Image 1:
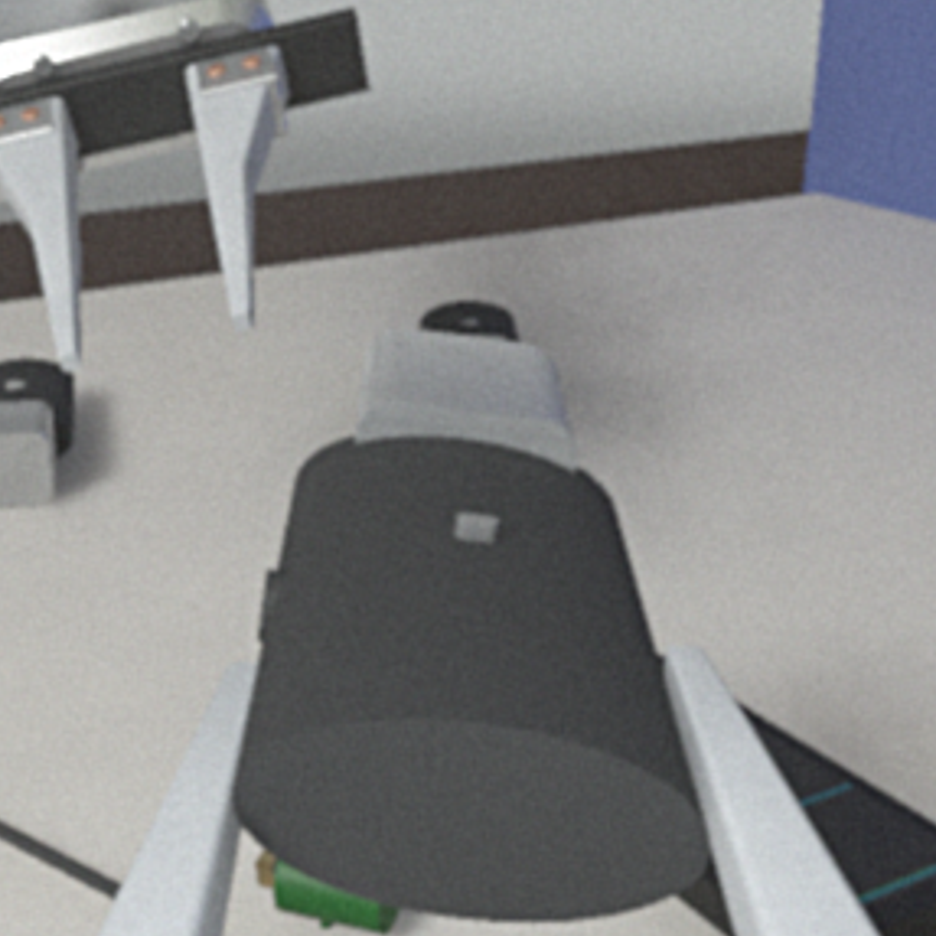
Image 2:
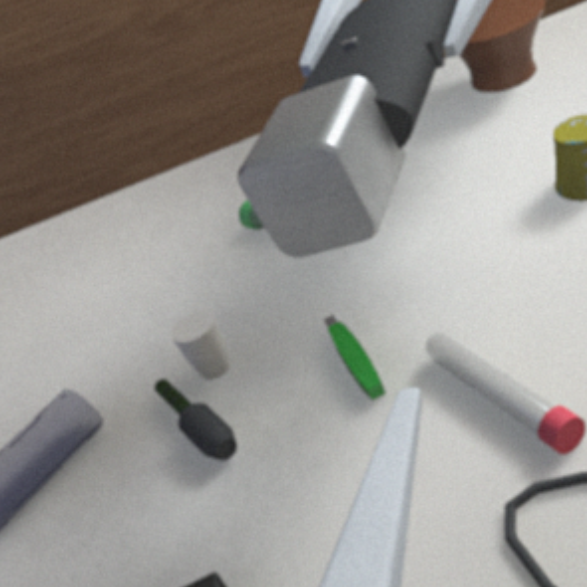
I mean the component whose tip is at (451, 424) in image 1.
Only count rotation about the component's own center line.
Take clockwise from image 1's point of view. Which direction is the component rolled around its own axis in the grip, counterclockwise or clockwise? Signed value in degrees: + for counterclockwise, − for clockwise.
-11

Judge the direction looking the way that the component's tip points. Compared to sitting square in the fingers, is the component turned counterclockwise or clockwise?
clockwise

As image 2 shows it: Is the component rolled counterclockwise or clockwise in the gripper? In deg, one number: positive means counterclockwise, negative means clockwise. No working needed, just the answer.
11

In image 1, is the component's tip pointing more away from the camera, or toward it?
away
